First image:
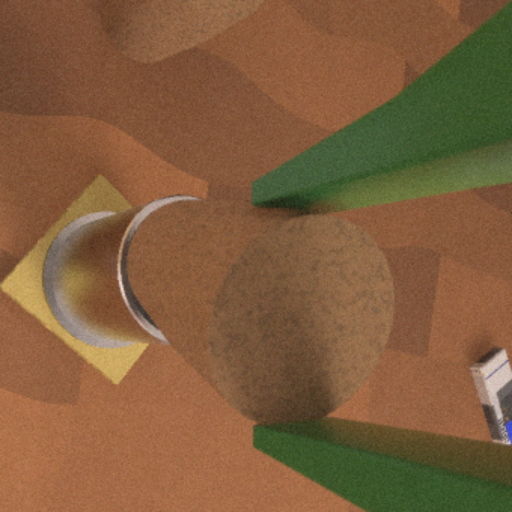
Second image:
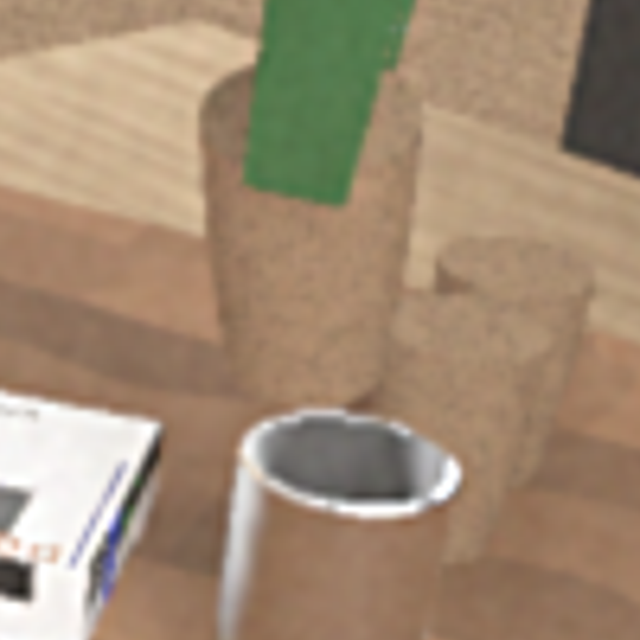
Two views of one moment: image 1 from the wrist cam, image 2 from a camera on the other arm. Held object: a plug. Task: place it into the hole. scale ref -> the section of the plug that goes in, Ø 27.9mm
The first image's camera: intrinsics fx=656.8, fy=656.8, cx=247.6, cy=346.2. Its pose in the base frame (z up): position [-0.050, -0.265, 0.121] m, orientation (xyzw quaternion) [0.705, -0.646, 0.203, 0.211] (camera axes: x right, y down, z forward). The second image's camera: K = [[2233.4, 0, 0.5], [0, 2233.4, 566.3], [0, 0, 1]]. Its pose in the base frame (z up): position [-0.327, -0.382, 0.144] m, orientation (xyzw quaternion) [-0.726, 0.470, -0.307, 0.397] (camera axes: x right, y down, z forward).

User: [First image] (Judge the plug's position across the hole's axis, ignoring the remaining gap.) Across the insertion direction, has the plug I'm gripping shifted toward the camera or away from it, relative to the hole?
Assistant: It has shifted toward the camera.
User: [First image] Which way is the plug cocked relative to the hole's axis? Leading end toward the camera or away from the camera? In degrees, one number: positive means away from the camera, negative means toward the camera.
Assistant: +7.1
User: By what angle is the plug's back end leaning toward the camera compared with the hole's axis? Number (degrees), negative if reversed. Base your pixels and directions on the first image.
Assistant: +7.1
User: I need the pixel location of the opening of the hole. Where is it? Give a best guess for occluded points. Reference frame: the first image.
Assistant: (189, 270)
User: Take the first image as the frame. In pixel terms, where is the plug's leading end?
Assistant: (186, 262)
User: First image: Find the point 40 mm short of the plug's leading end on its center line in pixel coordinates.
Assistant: (302, 323)
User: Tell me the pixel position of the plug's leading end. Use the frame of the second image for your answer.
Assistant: (305, 358)
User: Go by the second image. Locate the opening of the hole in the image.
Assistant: (349, 459)
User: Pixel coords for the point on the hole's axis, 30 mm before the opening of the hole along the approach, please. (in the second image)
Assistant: (381, 269)
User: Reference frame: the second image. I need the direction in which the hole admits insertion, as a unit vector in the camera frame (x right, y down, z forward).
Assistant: [-0.07, 0.87, 0.50]
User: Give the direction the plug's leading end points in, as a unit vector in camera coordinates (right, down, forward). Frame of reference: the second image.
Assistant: [0.08, 0.72, 0.69]
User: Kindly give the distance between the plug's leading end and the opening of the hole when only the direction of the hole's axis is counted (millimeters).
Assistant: 14 mm
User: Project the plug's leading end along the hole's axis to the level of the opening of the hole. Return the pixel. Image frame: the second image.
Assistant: (291, 447)
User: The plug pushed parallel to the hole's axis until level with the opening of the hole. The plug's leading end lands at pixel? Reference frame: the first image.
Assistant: (151, 267)
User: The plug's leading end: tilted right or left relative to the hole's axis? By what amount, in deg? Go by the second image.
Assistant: right, 5.7 degrees
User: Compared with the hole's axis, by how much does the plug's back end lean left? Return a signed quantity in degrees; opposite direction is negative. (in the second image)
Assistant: +5.7
